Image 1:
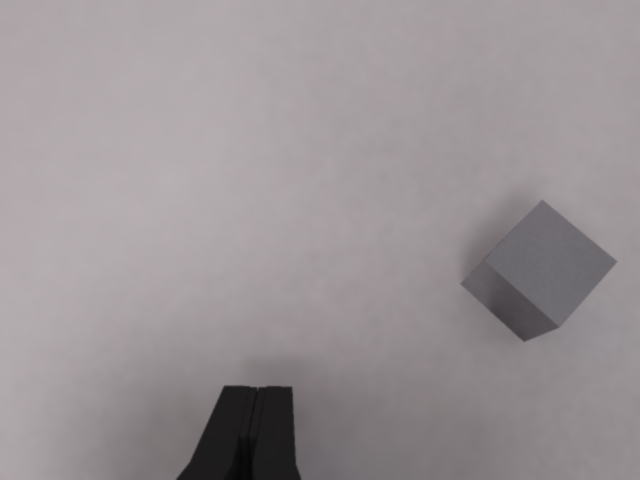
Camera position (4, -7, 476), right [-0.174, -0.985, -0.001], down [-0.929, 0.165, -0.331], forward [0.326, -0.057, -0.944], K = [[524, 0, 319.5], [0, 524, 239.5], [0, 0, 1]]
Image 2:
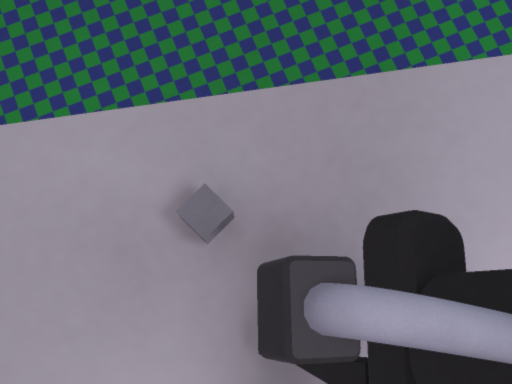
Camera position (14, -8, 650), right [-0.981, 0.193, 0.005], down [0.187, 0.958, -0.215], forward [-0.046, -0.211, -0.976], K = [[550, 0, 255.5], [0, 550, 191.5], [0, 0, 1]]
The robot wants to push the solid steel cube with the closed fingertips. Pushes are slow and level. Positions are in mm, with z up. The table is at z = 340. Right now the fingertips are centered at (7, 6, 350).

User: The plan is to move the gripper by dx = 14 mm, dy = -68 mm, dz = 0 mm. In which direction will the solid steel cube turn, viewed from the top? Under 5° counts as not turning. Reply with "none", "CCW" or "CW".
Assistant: CCW
